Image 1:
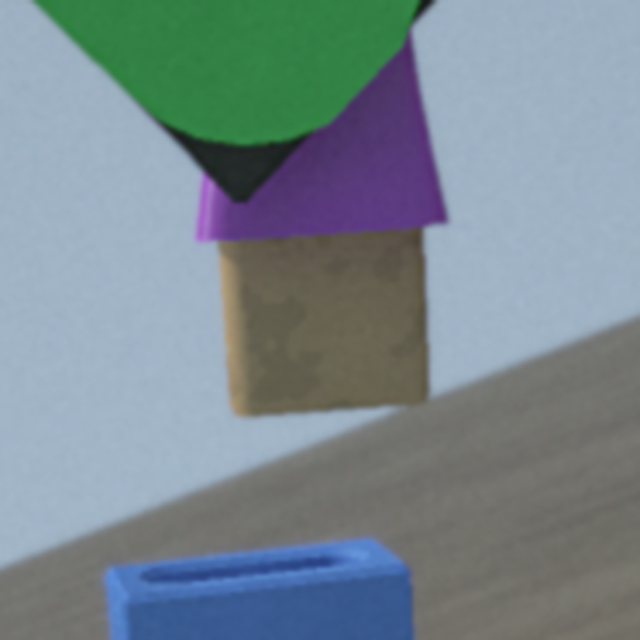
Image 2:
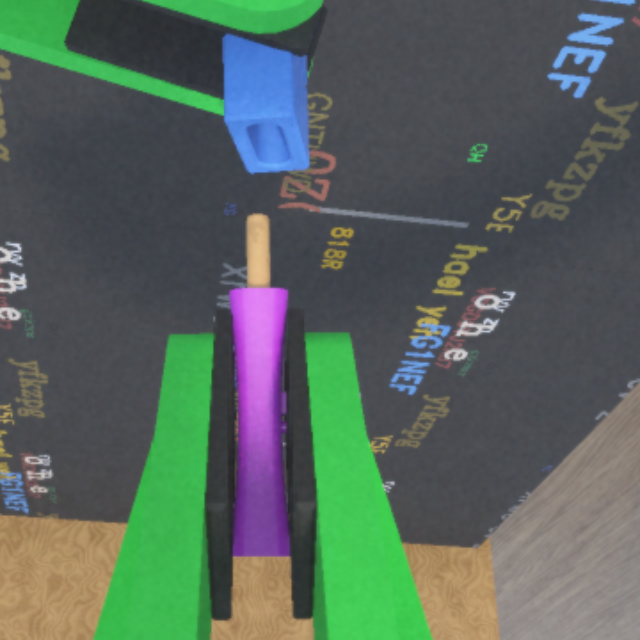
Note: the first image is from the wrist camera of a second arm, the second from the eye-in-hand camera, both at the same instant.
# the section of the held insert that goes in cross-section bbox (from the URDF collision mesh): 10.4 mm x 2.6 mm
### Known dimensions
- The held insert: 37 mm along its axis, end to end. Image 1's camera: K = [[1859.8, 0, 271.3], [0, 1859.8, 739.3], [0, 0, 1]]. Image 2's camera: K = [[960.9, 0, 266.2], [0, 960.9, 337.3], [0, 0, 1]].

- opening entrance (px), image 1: (254, 565)
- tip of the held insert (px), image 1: (330, 408)
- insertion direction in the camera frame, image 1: [0.07, 0.95, 0.31]
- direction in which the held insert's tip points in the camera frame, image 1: [0.07, 0.95, 0.31]
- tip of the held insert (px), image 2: (257, 228)
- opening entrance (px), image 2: (269, 146)
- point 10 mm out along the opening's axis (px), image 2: (270, 231)
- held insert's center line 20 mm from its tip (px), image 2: (259, 400)
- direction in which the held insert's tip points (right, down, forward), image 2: [-0.01, -0.98, 0.22]
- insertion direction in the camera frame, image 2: [-0.01, -0.98, 0.22]
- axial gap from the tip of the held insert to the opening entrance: 8.2 mm
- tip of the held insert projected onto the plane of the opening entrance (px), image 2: (257, 162)
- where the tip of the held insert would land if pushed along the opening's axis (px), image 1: (339, 564)
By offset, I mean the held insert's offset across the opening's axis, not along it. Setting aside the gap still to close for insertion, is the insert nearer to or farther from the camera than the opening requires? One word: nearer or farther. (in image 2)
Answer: farther
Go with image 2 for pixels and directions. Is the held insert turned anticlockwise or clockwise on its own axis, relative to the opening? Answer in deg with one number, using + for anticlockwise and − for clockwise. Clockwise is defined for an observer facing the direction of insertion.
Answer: -9
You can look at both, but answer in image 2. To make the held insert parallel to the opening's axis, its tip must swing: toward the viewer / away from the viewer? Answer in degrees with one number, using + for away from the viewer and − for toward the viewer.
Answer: 0
